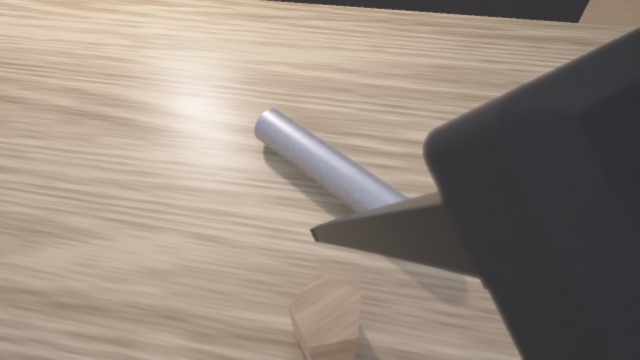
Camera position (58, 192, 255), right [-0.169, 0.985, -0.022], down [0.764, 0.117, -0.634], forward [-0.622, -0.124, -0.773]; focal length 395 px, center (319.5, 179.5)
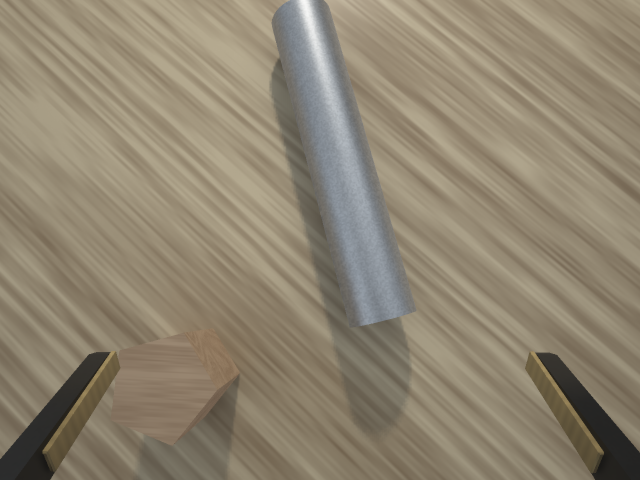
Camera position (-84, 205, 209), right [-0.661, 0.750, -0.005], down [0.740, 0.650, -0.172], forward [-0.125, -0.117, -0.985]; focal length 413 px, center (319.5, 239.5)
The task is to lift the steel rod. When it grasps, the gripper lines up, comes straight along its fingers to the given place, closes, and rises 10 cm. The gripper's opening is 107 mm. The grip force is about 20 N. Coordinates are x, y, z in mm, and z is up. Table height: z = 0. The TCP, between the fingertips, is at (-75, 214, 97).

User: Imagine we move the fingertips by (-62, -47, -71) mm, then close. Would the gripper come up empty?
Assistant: Yes.
